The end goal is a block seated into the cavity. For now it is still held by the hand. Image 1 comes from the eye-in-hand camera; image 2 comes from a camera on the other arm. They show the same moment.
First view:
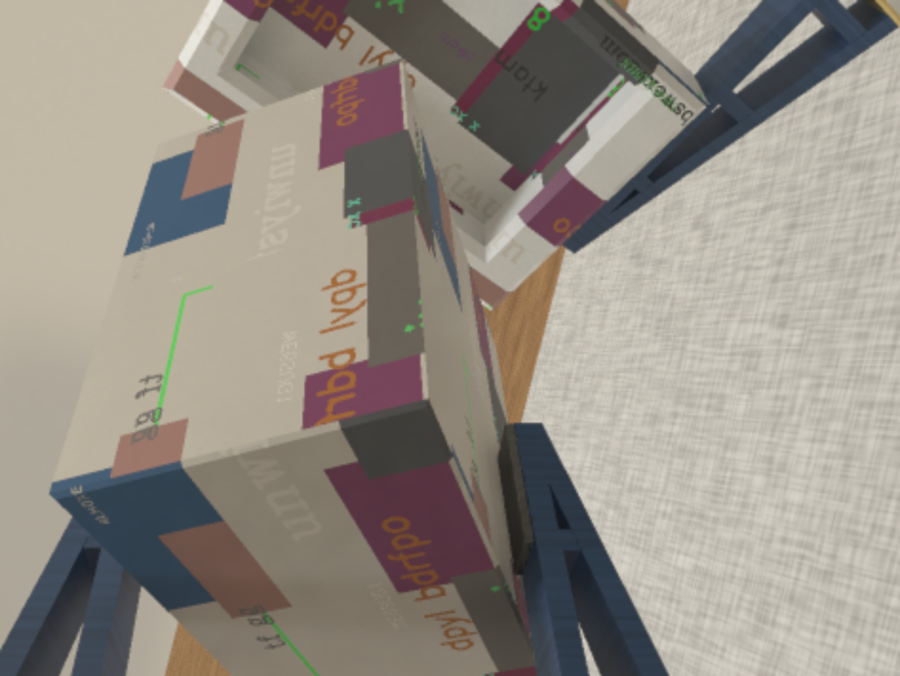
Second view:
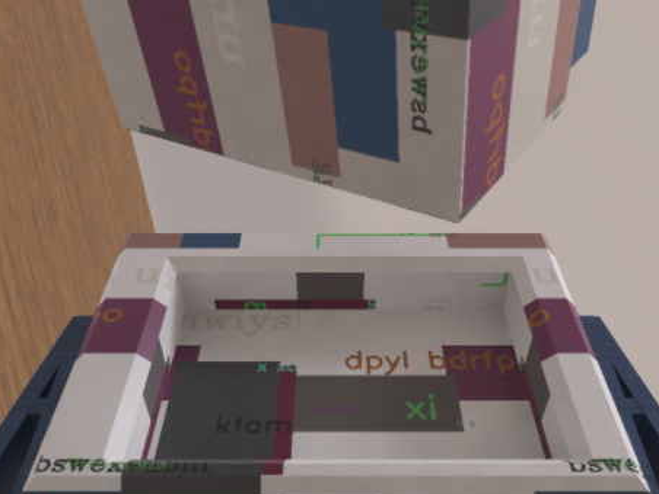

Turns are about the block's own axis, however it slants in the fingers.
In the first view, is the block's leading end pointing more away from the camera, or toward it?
away

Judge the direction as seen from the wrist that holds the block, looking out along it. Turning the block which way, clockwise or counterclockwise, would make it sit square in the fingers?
clockwise

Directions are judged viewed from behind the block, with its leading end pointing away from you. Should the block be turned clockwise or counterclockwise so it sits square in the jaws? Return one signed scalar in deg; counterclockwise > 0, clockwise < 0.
-21

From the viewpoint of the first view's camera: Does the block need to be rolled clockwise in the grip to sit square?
yes
